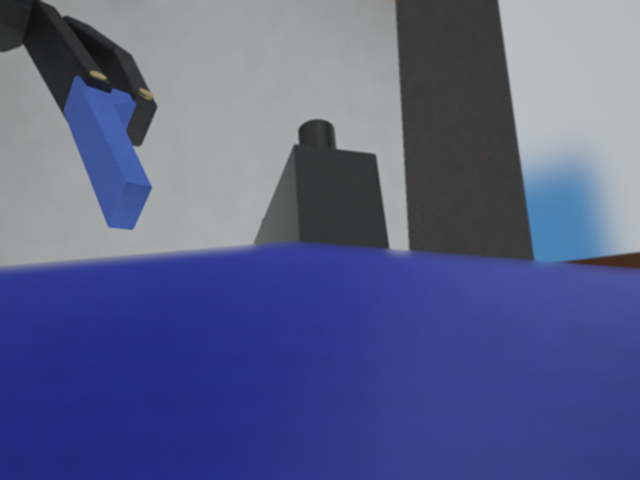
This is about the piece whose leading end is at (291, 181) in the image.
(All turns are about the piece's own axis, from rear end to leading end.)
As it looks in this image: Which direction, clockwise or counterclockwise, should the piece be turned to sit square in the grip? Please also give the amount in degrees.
counterclockwise, 17°

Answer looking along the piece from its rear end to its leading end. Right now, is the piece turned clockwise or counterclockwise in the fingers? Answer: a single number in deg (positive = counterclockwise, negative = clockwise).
-17
